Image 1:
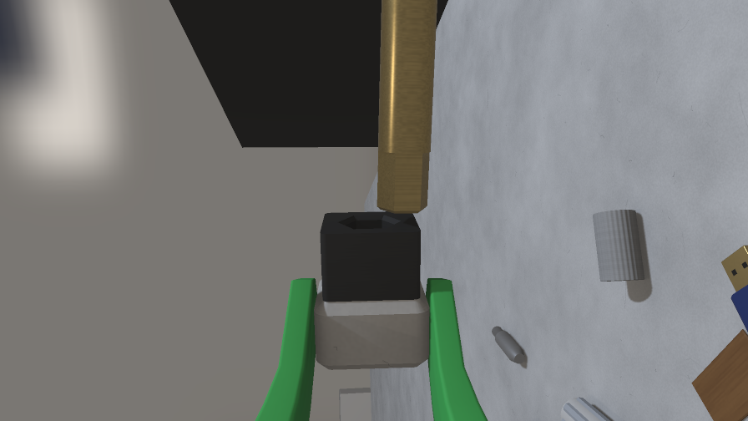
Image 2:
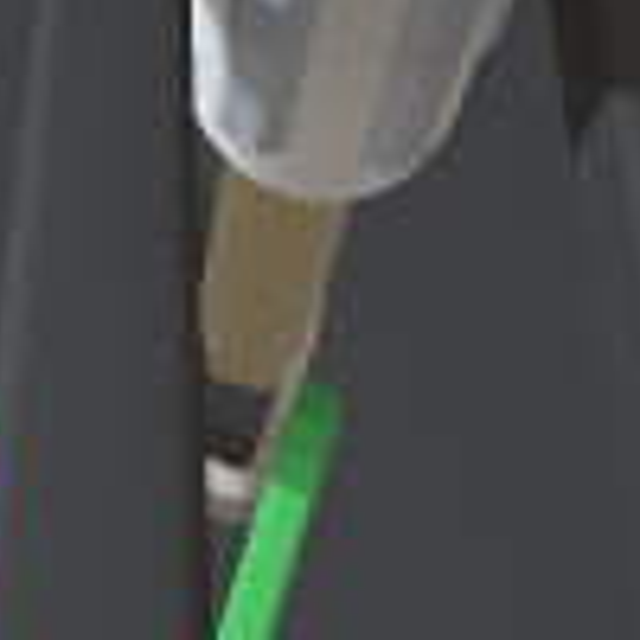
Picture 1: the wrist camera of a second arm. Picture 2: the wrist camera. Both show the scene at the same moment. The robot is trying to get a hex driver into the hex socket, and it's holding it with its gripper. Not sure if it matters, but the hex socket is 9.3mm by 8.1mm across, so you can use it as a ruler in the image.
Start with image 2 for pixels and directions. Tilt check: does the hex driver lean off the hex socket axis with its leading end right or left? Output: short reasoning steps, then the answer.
Leading end at (251, 330)
50 mm back along its center line: (303, 117)
If it were straight, that would be at (272, 113)
The difference has a component of 30.7 px right
At about 15.57 px/mm, that's 30.7 / 15.57 = 2.0 mm
Its back end leans asin(2.0 / 50) = 2° that way, so its leading end points left
Answer: left
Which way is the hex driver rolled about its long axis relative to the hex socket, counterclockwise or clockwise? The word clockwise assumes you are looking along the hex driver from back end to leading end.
counterclockwise
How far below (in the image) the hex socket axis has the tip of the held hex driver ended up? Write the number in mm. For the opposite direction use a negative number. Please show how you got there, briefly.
Leading end at (251, 330), hex socket at (189, 293)
Gap along the axis ≈ 2.4 mm
Pushed straight in, it lands at (250, 338)
Its miss has a component of 45.1 px toward the bottom of the picture
Scale that way ≈ 14.66 px/mm
Offset = 45.1 / 14.66 = 3.1 mm
Answer: 3.1
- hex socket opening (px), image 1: (369, 221)
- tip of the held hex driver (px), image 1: (402, 209)
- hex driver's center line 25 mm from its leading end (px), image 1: (407, 57)
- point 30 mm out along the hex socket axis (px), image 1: (366, 41)
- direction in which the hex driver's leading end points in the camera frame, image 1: [-0.02, 0.98, 0.20]
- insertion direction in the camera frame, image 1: [0.02, 0.98, 0.21]
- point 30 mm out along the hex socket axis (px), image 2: (193, 171)
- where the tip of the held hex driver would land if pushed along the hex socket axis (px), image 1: (402, 222)
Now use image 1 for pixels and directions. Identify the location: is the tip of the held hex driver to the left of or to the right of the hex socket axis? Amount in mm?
right, 5.7 mm
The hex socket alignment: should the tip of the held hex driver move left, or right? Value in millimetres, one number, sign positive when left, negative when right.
5.7
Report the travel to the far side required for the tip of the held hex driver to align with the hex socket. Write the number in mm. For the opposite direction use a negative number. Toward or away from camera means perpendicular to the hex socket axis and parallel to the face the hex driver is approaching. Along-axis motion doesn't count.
0.9
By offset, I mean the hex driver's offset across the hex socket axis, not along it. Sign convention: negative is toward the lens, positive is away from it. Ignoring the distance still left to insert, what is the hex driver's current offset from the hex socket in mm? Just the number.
-0.9
